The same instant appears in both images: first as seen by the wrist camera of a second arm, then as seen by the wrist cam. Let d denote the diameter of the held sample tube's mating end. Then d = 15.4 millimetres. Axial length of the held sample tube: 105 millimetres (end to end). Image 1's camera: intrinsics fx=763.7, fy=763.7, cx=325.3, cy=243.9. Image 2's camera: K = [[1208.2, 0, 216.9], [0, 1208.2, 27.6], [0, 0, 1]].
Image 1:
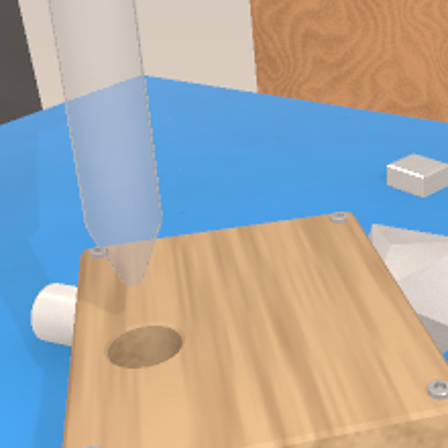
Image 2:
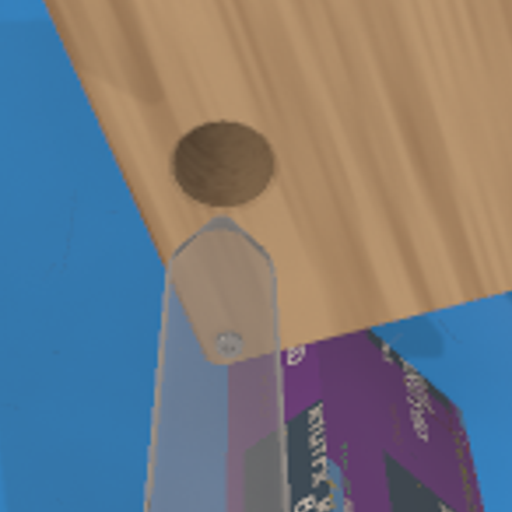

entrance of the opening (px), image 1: [144, 343]
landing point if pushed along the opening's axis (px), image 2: [223, 167]
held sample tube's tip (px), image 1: [133, 282]
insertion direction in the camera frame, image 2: [0.02, -0.44, 0.90]
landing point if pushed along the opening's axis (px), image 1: [144, 343]
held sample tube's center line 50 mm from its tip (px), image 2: [217, 460]
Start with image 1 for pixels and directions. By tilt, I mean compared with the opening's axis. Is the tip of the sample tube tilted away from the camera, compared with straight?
No
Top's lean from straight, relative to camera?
4° away from the camera.
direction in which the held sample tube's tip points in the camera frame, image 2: [0.01, -0.37, 0.93]
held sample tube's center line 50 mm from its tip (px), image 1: [98, 44]
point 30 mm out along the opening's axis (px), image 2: [220, 284]
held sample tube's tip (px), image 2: [221, 226]
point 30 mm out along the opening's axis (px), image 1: [122, 224]
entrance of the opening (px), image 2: [223, 167]
